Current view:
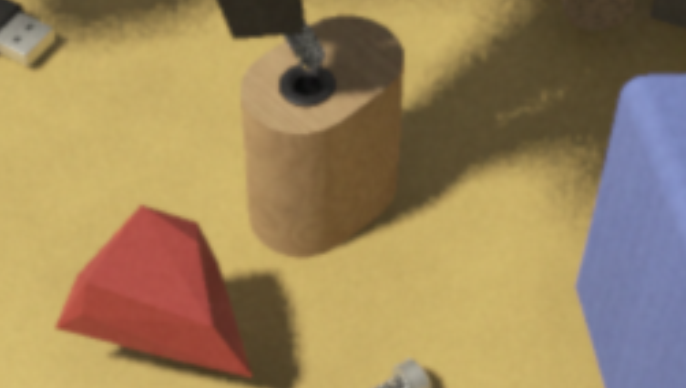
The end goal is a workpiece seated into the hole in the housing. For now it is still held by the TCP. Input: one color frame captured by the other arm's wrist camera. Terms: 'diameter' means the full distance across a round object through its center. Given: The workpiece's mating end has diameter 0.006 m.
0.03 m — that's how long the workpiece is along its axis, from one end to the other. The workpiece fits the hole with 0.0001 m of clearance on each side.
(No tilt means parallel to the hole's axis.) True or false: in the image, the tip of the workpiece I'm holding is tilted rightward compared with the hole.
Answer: True

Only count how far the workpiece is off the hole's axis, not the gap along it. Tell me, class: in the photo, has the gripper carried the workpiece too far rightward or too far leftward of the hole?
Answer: It has carried it too far rightward.

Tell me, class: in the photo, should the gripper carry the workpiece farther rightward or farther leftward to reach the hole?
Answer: It should carry it farther leftward.
